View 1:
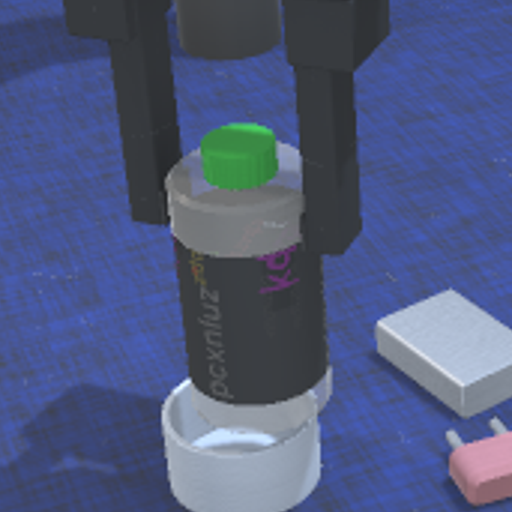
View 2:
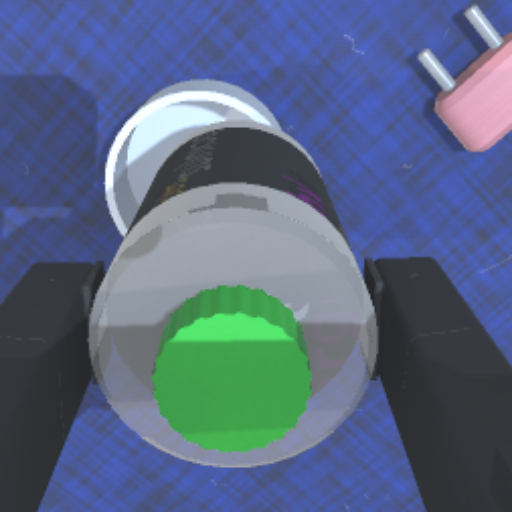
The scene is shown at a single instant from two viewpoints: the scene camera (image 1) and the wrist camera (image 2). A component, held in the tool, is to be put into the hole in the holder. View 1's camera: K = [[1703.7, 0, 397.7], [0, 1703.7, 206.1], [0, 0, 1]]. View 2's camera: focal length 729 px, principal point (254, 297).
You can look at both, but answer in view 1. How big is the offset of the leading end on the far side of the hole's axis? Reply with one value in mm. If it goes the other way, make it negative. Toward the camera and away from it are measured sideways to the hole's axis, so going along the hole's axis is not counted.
-8.7
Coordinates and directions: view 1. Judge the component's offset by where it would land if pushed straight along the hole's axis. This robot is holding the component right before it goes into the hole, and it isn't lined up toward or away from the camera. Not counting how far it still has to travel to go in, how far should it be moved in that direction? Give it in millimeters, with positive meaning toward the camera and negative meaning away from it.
-8.7 mm
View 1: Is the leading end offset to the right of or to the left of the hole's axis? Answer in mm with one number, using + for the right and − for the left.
9.1
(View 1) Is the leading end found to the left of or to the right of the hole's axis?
right
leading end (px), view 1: (262, 395)
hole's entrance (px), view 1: (239, 407)
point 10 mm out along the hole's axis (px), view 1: (236, 386)
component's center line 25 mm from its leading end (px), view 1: (256, 340)
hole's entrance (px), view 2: (199, 188)
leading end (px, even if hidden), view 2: (238, 207)
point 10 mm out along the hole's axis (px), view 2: (197, 196)
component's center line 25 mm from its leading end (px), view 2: (237, 232)
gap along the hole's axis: 10.7 mm
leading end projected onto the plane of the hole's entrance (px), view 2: (239, 198)
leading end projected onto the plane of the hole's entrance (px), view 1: (264, 418)
